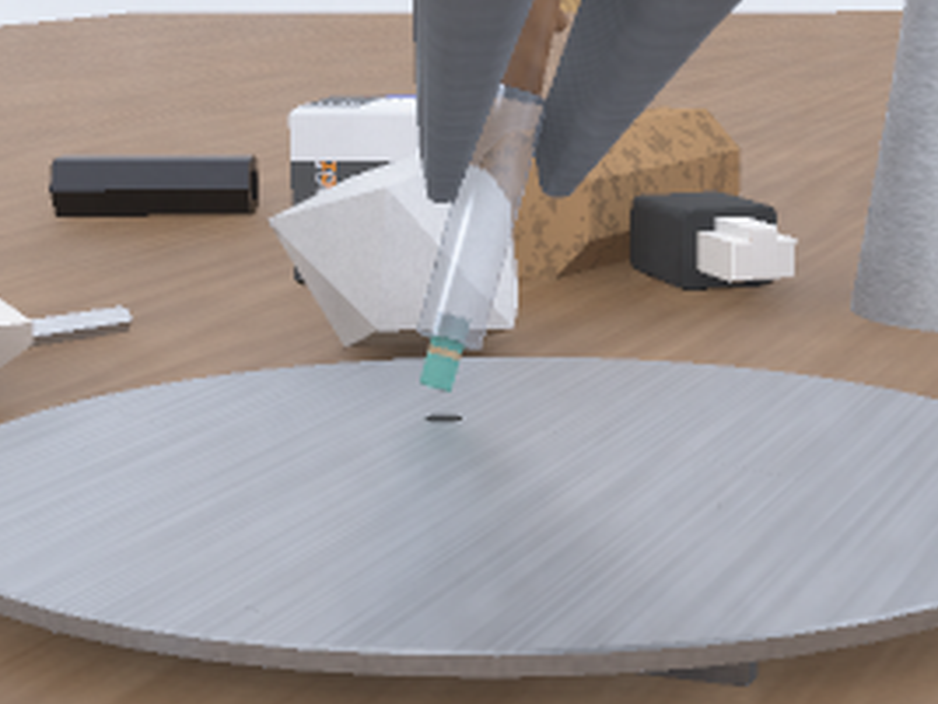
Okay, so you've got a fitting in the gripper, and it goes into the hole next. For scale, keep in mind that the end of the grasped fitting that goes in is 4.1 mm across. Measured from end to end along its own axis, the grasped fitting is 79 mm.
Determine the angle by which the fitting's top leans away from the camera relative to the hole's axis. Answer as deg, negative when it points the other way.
15
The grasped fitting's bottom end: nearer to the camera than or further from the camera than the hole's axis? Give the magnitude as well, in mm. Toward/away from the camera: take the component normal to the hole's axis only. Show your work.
Leading end at [435, 387], hole at [443, 418]
Gap along the axis ≈ 2.7 mm
Pushed straight in, it lands at [435, 409]
Its miss has a component of 9.0 px further from the camera
Scale that way ≈ 1.74 px/mm
Offset = 9.0 / 1.74 = 5.2 mm
Answer: 5.2 mm further
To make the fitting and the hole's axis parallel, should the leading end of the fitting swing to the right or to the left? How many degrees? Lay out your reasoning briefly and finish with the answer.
Leading end at [435, 387]
30 mm back along its center line: [499, 151]
If it were straight, that would be at [432, 141]
The difference has a component of 68.6 px to the right
At about 8.25 px/mm, that's 68.6 / 8.25 = 8.3 mm
Its top leans asin(8.3 / 30) = 16° that way, so its leading end points to the left
Answer: 16 deg right
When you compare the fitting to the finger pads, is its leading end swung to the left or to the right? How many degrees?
19 deg left
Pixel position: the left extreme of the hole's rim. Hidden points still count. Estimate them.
[425, 418]
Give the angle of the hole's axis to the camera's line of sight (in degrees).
78
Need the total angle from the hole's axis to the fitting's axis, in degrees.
22
